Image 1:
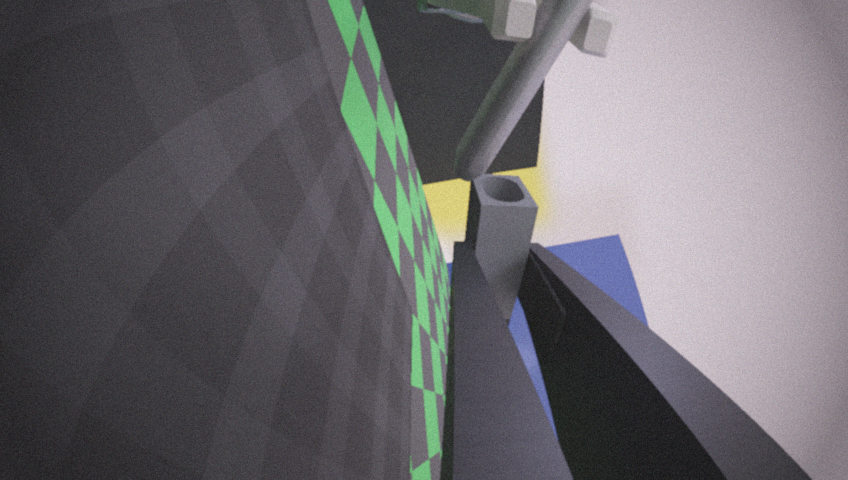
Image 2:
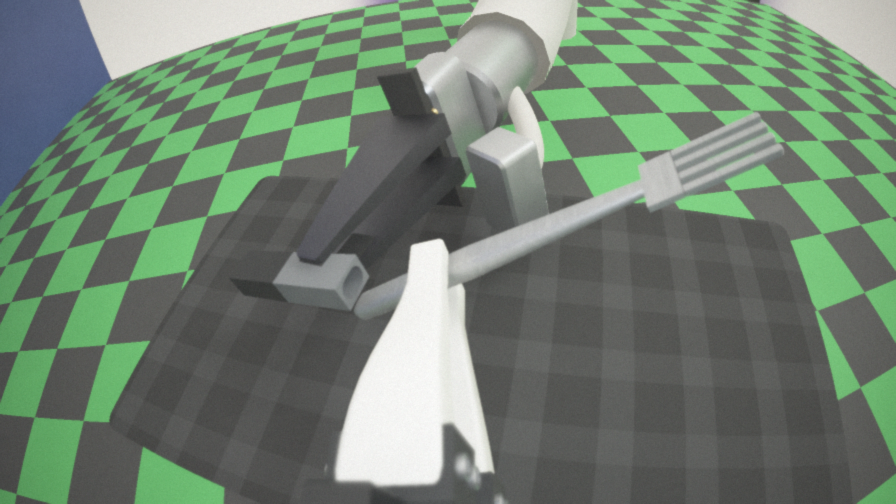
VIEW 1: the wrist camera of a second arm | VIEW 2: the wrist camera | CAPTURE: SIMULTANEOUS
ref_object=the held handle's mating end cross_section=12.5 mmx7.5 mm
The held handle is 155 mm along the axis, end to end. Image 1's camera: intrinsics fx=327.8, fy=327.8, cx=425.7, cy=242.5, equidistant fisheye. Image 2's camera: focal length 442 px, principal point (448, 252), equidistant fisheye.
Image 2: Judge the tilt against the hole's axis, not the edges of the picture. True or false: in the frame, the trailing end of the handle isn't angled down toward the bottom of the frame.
True

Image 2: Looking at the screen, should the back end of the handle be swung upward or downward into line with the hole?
downward

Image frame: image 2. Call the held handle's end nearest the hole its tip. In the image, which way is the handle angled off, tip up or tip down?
Tip down

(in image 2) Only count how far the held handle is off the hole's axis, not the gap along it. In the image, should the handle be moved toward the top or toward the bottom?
Top

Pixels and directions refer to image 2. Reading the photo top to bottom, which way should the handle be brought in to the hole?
Toward the top

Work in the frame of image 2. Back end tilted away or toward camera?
toward

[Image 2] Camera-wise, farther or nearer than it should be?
Farther

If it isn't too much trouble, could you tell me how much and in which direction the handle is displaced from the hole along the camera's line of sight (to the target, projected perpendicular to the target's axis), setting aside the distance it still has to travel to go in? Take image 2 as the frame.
4.4 mm away from the camera
